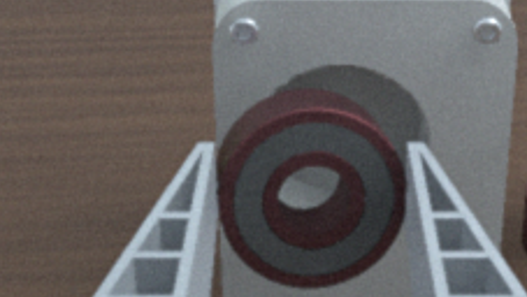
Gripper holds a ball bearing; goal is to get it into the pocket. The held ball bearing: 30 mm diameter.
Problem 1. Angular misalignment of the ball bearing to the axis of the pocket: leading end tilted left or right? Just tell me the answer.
left
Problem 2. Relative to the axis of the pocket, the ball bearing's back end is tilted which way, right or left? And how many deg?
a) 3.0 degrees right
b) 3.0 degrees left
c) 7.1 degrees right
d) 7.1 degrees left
c
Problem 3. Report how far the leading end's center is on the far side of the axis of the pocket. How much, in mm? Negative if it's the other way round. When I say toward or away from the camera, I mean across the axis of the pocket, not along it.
-1.6
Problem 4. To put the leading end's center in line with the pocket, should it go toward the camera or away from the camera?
away
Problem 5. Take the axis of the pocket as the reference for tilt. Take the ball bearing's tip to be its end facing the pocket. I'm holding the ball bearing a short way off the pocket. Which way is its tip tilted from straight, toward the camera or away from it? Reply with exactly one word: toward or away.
away
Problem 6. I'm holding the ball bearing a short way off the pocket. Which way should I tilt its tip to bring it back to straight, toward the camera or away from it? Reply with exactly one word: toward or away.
toward
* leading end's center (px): (304, 176)
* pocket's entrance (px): (339, 149)
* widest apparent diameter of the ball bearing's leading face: 180 px
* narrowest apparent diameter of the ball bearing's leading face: 169 px
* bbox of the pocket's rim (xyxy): [252, 69, 427, 223]
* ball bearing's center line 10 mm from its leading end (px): (312, 195)
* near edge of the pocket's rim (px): (339, 68)
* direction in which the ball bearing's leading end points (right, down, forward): [-0.12, -0.32, 0.94]
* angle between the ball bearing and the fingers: 13.7 degrees
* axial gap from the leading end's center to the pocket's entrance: 12.7 mm
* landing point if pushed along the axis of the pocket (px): (305, 141)
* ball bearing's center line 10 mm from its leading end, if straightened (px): (304, 206)
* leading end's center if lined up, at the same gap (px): (341, 184)
